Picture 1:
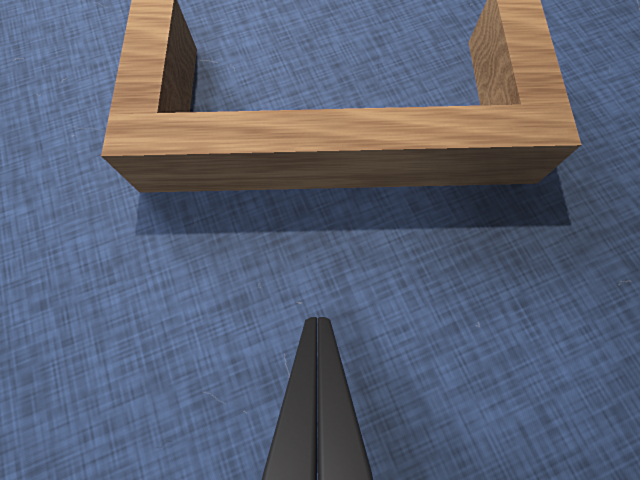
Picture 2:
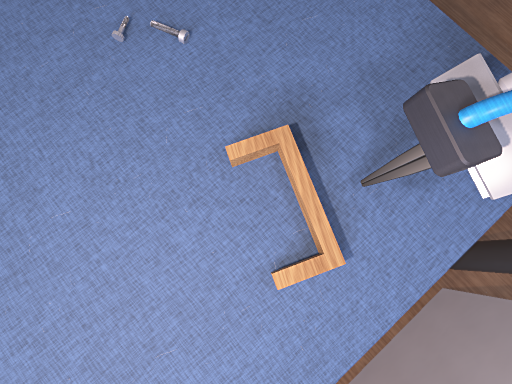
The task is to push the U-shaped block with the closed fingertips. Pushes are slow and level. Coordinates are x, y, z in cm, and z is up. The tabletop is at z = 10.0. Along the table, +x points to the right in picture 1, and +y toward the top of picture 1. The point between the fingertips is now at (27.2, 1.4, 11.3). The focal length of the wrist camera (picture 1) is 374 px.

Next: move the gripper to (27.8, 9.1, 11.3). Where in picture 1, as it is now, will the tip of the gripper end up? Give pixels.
(334, 118)

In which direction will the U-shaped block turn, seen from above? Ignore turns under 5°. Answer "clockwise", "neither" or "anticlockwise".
neither

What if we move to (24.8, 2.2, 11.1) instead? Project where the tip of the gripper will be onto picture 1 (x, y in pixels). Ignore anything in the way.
(245, 298)

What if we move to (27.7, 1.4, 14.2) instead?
(336, 307)

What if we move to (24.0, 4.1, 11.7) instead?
(221, 239)

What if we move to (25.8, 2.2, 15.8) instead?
(247, 257)
